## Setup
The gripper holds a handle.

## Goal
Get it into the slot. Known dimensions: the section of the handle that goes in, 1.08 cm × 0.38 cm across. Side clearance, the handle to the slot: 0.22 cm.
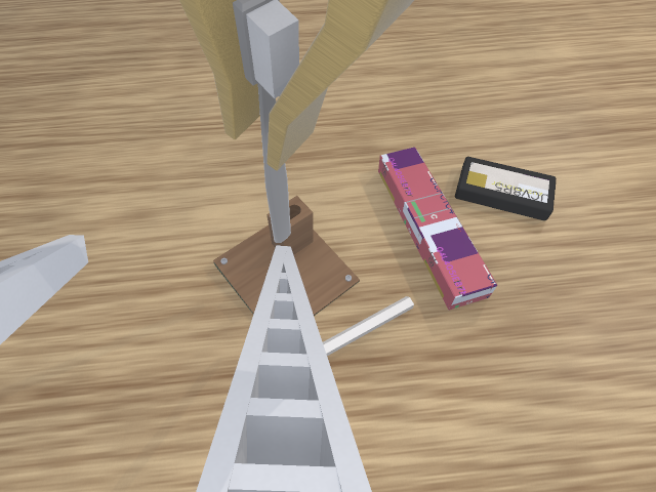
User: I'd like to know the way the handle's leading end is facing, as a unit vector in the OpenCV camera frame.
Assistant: [-0.05, 0.38, 0.92]

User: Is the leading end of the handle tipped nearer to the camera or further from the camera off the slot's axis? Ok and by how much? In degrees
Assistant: Further, 7°

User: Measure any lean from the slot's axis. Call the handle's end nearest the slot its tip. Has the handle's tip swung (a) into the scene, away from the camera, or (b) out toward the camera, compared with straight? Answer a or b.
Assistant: a

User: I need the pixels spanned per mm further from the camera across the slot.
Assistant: 1.3

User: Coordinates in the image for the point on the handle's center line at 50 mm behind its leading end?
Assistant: (277, 195)

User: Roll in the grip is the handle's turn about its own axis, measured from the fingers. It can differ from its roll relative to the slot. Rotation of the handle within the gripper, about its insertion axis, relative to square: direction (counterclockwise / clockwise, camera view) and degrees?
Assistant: clockwise, 14°

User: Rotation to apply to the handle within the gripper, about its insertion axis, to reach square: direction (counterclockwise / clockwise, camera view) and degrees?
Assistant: counterclockwise, 14°

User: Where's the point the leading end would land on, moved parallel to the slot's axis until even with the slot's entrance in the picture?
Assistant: (284, 248)

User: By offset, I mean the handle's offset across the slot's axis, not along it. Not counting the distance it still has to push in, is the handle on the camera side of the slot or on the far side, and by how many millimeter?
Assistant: On the camera side, 24.8 mm.

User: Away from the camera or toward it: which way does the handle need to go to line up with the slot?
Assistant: away

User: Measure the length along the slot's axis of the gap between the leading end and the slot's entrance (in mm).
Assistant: 11.4 mm

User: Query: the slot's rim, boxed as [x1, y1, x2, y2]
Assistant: [278, 204, 301, 221]

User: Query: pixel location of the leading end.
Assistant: (282, 239)

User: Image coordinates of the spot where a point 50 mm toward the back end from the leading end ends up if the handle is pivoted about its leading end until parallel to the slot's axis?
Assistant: (275, 184)
